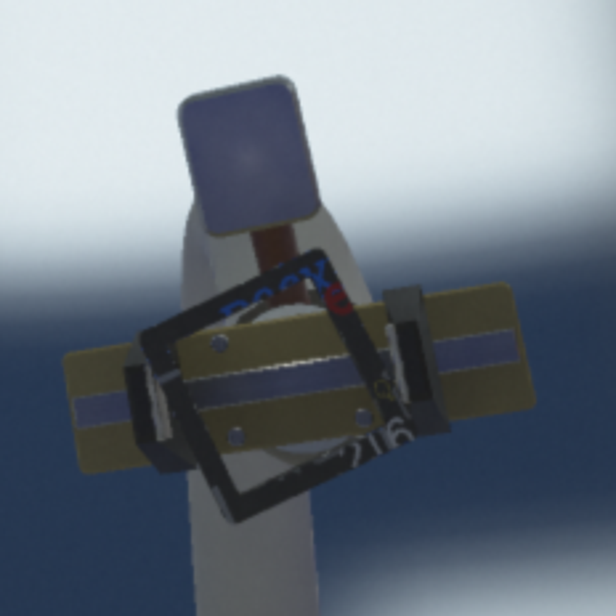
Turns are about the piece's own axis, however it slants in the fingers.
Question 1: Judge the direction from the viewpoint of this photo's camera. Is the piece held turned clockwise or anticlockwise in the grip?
Anticlockwise

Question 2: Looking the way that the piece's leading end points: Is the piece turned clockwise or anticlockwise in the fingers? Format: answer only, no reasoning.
Clockwise
